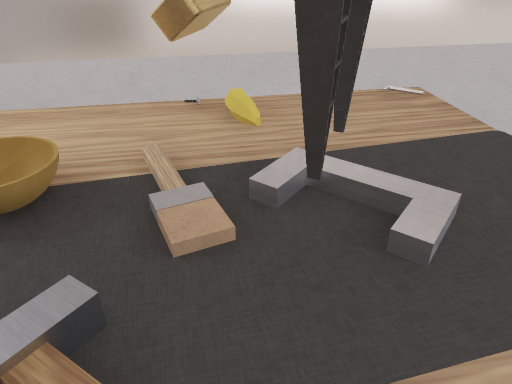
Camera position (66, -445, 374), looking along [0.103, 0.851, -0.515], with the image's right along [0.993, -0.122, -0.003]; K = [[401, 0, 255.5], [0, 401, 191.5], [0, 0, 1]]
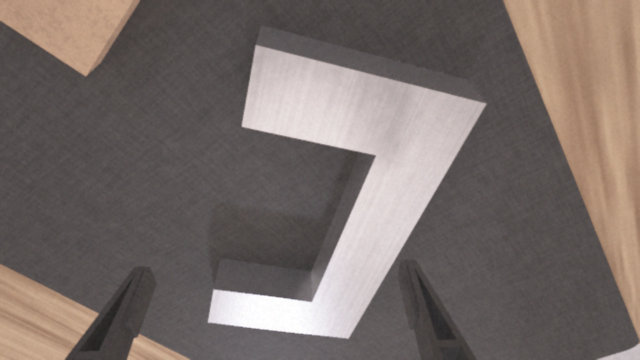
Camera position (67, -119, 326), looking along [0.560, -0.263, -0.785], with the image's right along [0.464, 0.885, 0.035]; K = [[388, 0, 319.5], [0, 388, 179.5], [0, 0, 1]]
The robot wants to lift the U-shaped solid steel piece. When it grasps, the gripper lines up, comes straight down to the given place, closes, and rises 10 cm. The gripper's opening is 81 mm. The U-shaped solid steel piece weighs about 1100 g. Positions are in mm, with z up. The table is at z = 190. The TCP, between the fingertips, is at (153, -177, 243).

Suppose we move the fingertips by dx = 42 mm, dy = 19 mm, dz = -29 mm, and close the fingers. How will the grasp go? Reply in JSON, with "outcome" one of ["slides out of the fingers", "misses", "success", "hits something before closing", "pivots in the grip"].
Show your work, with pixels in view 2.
Open fingertips: (275, 260) and (459, 255)
Their height above the table: 24 mm
Way in: clear.
Between the pads: nothing. They close 5 mm short of it.
Answer: {"outcome": "misses"}

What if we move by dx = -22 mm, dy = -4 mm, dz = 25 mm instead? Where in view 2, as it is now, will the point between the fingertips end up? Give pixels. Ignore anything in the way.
(212, 306)

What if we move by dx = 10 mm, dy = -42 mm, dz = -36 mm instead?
(212, 248)
